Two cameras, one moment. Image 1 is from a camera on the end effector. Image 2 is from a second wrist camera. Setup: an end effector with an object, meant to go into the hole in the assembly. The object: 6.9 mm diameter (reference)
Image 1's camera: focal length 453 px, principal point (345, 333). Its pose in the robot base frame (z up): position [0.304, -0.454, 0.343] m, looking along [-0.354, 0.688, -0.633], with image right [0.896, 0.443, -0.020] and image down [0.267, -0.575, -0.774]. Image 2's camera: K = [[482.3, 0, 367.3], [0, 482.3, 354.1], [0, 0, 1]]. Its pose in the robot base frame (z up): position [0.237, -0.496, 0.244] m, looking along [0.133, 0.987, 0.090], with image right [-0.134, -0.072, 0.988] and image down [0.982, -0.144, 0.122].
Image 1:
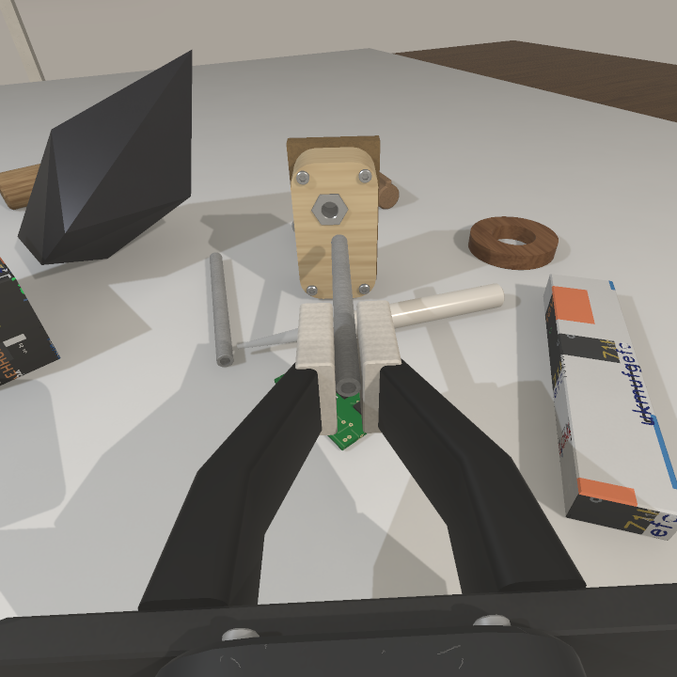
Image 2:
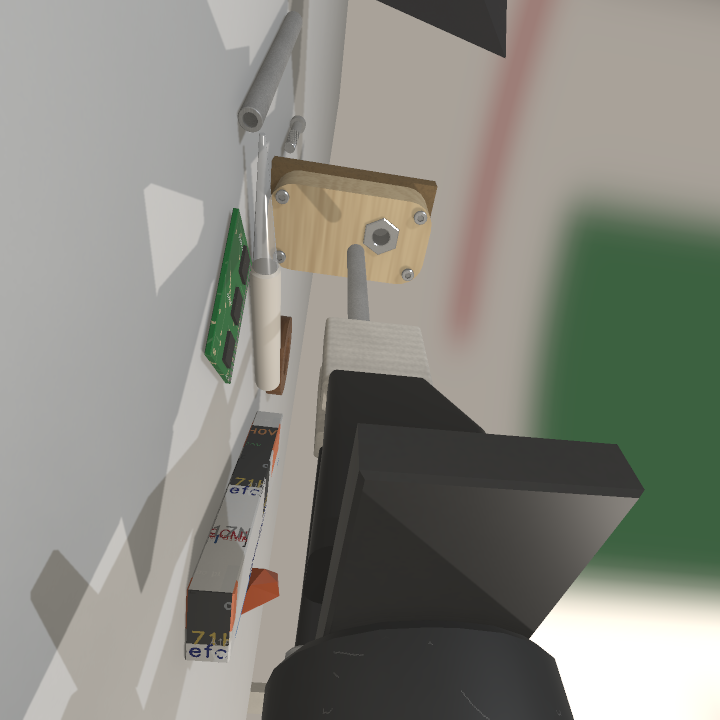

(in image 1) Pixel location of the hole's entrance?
(329, 210)
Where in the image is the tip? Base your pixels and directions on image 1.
(339, 241)
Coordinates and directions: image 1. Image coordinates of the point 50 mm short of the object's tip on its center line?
(343, 307)
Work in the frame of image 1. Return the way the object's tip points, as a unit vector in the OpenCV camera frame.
[-0.04, -0.60, 0.80]
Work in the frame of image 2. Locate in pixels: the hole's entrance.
(381, 237)
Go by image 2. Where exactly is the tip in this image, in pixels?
(355, 252)
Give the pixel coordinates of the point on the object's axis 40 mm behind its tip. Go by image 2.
(358, 304)
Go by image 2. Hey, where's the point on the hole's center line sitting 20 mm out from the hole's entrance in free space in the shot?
(382, 257)
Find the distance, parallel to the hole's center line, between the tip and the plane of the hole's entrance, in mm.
9.8 mm
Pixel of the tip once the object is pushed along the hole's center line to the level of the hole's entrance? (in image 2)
(356, 242)
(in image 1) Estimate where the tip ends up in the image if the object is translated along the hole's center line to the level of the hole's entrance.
(339, 231)
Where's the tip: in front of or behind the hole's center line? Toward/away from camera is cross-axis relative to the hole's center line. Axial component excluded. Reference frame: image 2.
Behind
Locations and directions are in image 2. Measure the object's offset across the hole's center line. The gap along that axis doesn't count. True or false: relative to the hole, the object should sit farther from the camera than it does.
False
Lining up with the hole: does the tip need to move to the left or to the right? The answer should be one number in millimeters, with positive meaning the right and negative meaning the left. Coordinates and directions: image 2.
10.2
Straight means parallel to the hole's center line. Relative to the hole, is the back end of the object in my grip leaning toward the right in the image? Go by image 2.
Yes
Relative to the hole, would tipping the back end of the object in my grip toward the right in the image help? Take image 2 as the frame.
No
